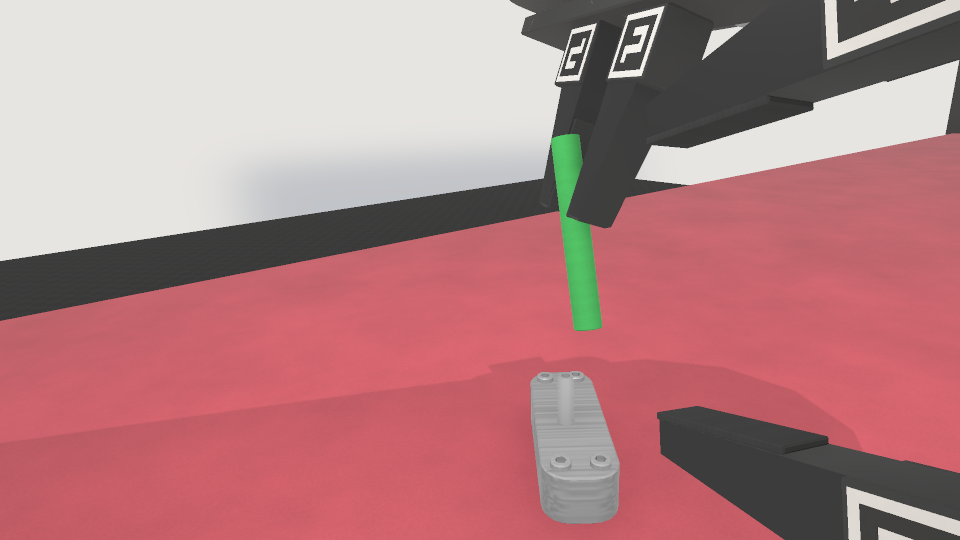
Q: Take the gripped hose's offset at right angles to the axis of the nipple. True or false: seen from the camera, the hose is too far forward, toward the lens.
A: True
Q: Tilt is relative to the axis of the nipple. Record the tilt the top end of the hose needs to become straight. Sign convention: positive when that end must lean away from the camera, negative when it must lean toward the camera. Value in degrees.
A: -15°
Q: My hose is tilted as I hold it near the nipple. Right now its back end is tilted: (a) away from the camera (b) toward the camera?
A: a
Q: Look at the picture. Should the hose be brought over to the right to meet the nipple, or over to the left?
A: left
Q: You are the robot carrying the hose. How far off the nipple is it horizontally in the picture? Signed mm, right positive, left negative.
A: +6.0 mm
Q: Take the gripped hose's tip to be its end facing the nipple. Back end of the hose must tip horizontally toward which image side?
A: Right
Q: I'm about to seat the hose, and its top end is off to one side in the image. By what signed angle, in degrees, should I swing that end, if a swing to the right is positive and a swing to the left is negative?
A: 7°
